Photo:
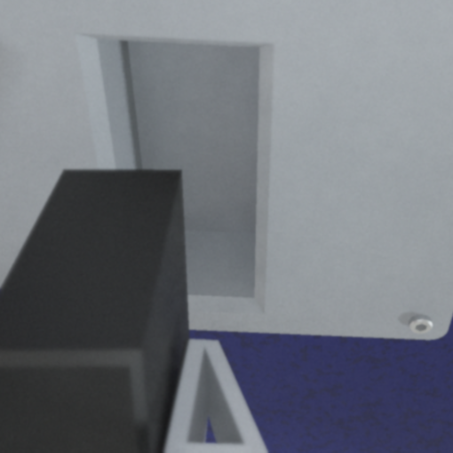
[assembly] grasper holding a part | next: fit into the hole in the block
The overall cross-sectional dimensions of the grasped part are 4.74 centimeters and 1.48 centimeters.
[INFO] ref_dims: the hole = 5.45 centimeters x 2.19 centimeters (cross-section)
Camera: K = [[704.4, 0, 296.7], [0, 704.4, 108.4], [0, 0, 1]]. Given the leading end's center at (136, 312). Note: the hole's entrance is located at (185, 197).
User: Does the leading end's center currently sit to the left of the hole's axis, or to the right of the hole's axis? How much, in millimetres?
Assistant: 4 mm left

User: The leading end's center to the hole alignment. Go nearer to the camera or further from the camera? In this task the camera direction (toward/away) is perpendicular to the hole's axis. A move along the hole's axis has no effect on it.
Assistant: nearer

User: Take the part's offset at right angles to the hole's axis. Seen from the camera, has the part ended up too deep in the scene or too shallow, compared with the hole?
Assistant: Too deep

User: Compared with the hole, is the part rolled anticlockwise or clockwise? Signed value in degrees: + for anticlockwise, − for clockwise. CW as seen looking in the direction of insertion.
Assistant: 1

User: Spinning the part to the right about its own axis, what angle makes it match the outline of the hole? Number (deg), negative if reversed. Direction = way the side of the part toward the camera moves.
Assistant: 1

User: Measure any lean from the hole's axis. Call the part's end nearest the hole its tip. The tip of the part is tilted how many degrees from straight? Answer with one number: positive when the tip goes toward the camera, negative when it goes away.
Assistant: -14°

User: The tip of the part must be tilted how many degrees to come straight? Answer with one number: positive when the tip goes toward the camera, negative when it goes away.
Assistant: +14°

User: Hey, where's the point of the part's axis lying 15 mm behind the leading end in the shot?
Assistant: (116, 395)

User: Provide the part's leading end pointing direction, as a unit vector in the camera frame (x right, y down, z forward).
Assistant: [-0.04, -0.42, 0.91]

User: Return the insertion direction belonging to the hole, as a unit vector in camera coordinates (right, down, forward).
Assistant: [0.01, -0.62, 0.79]

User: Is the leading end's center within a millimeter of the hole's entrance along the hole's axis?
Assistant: no

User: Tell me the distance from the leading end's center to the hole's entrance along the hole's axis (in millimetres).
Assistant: 18

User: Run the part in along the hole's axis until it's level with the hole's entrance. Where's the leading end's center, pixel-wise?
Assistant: (157, 220)

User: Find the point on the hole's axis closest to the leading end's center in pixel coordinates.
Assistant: (167, 289)

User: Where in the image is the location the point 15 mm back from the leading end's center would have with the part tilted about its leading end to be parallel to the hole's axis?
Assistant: (113, 414)
